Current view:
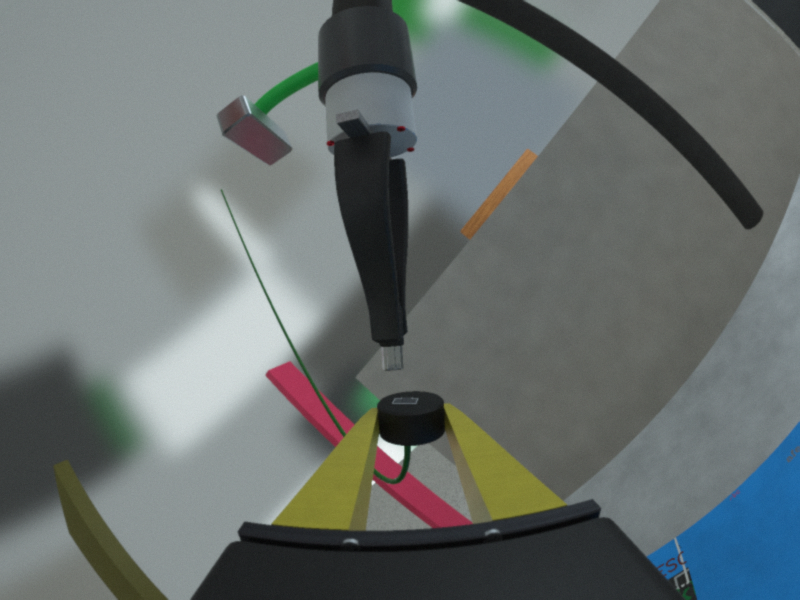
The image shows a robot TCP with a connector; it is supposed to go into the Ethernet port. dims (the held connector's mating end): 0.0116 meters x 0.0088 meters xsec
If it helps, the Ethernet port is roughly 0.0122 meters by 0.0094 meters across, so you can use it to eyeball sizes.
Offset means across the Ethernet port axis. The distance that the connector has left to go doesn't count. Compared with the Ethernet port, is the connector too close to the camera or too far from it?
Too far
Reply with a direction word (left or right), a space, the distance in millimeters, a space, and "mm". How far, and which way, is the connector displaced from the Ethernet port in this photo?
left 5.7 mm
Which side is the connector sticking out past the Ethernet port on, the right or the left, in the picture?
left
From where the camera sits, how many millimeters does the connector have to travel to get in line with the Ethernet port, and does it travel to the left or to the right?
5.7 mm, to the right
